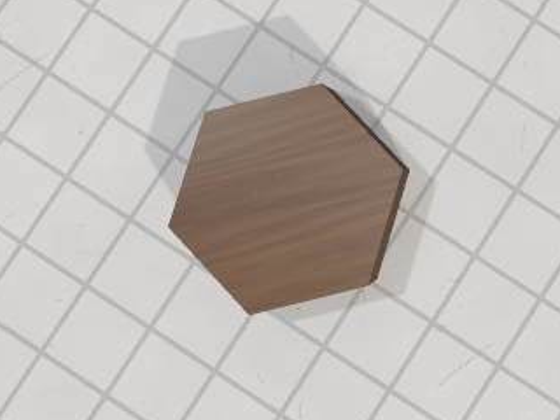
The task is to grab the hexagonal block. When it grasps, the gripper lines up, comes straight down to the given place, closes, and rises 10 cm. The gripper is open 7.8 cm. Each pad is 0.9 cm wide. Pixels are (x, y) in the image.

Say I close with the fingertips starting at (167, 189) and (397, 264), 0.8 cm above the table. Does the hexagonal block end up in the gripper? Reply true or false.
true
